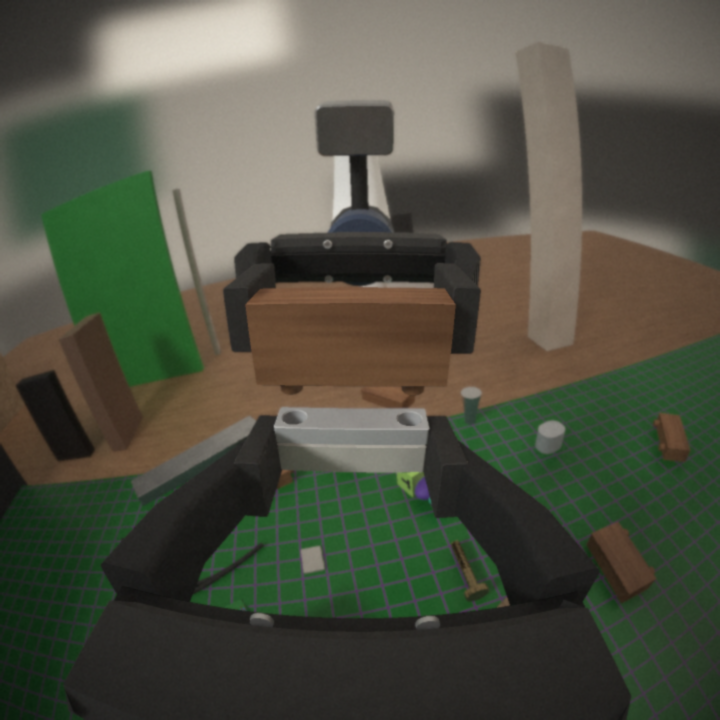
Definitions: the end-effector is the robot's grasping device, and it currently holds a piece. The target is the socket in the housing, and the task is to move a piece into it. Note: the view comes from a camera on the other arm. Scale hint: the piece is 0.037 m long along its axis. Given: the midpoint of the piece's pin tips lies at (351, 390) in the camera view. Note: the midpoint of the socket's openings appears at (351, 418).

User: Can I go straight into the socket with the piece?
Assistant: Yes. It's lined up and straight, so push it straight in.
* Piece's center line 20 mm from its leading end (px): (351, 341)
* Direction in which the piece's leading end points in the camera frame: [0.01, 0.89, 0.45]
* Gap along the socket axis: 13 mm
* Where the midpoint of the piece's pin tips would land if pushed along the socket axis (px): (352, 418)
